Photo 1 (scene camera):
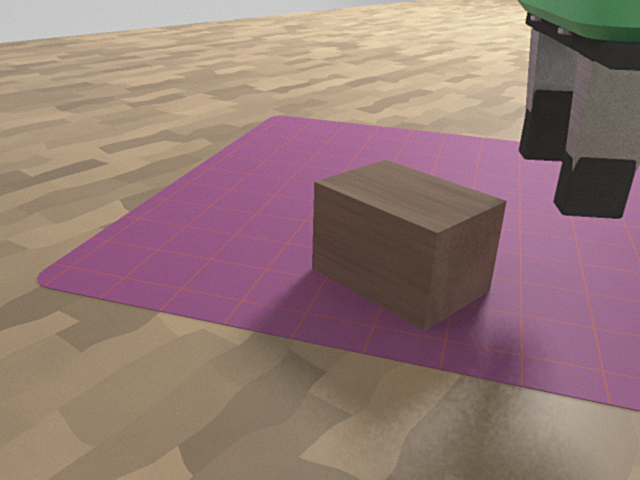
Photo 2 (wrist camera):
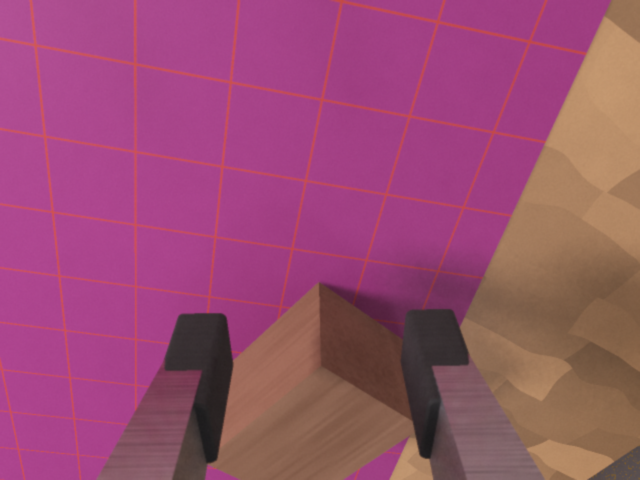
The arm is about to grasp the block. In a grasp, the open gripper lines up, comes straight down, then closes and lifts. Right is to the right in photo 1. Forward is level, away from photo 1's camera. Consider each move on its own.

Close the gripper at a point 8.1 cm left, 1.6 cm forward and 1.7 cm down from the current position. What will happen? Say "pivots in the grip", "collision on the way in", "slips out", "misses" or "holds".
slips out

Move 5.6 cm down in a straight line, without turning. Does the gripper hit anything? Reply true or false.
true

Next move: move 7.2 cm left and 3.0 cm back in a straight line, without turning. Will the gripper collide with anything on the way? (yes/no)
no

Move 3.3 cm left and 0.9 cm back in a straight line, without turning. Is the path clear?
Yes
